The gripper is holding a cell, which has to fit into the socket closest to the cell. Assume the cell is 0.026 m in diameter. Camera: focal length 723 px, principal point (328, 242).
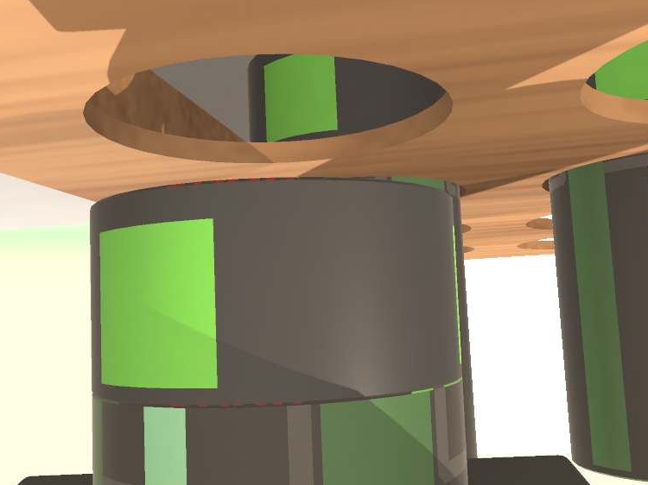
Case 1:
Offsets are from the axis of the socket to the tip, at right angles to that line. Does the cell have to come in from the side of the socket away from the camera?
No

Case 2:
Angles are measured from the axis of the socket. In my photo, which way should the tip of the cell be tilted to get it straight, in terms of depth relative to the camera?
Away from the camera

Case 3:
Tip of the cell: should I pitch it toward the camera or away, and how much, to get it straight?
Away, 2°

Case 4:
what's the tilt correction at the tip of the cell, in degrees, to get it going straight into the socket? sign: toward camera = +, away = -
-2°
